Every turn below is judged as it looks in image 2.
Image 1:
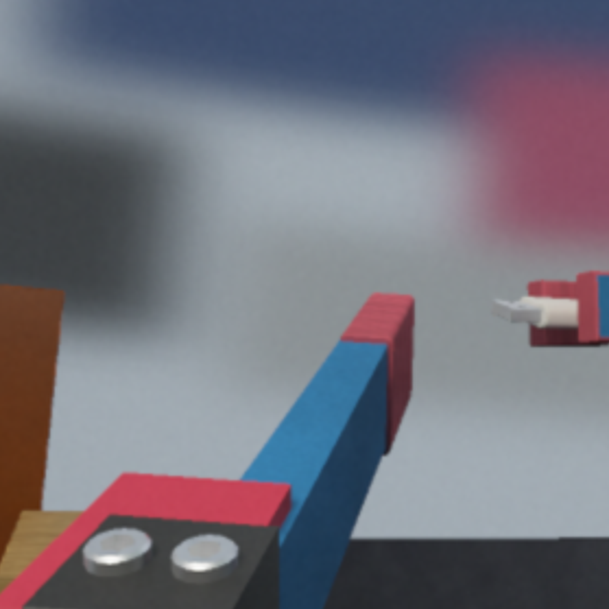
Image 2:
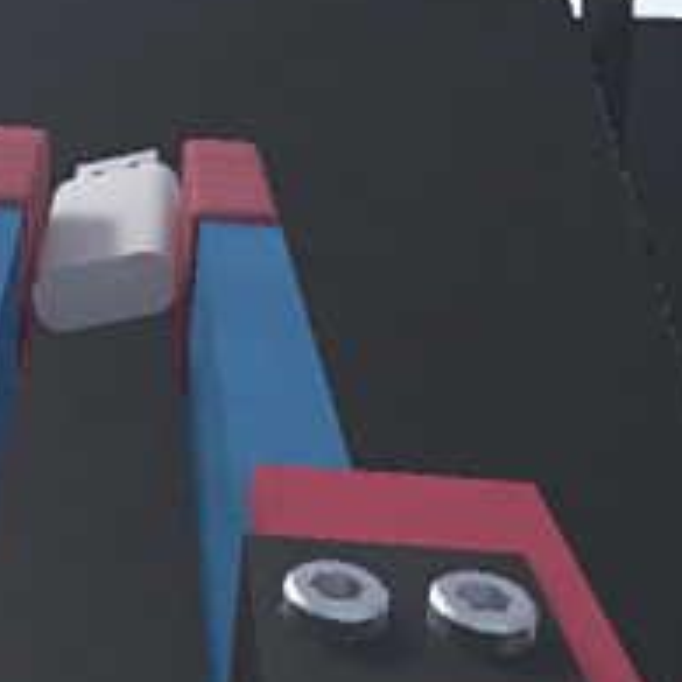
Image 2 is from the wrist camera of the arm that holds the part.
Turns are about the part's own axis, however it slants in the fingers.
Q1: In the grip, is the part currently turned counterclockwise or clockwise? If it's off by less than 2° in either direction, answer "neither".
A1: Counterclockwise
